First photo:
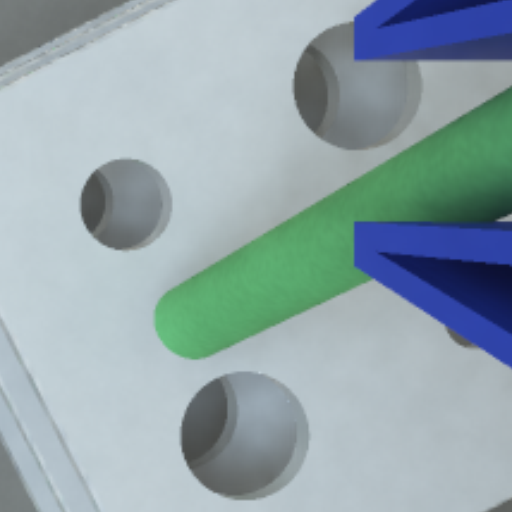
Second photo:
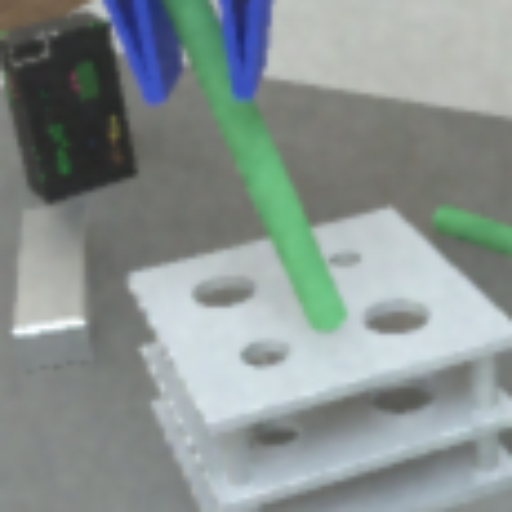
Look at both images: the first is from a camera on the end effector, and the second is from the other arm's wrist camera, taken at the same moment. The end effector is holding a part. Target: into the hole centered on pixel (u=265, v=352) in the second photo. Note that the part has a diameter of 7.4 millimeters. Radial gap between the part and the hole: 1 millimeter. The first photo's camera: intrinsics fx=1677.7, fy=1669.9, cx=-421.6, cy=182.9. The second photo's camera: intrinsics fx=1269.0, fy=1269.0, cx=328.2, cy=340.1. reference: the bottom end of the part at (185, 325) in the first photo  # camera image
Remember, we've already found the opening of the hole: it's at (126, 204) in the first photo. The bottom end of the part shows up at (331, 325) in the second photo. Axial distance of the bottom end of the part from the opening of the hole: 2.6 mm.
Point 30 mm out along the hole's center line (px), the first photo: (249, 209)
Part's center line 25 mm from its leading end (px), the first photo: (303, 262)
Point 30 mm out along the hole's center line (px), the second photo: (245, 205)
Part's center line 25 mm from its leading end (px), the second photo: (278, 207)
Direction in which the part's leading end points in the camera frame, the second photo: [0.37, 0.82, 0.43]
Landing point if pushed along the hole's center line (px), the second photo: (332, 337)
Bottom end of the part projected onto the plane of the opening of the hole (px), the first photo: (176, 322)
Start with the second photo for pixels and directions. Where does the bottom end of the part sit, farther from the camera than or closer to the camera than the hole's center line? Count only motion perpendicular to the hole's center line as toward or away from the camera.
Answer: Farther
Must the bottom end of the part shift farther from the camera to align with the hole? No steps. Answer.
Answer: No
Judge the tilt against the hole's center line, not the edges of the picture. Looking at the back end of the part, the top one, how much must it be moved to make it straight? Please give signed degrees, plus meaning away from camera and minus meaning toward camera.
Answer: -6°
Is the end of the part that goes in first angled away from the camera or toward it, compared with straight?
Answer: toward
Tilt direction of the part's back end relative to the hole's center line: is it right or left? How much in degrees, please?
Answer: 16 degrees left
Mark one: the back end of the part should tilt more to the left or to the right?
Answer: right
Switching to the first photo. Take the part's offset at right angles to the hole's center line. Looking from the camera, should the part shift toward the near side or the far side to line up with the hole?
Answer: Near side
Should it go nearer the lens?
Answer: Yes
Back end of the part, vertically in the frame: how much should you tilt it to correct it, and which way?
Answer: 17°, down
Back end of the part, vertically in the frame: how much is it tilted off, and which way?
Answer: 17°, up
